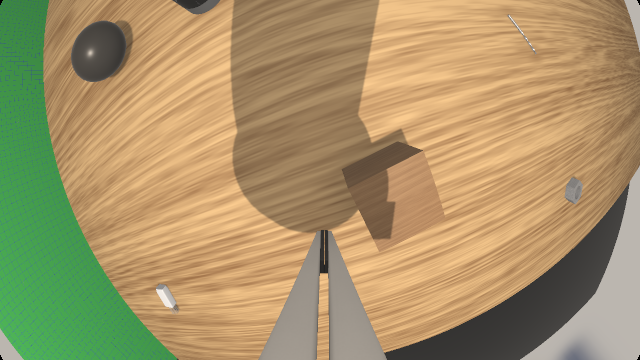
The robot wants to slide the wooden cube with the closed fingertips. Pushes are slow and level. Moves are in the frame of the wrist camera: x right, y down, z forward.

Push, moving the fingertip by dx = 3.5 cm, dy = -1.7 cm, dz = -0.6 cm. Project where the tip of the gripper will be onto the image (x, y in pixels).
(376, 212)

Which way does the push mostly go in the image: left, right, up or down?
right

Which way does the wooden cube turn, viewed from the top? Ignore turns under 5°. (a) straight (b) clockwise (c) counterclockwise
a
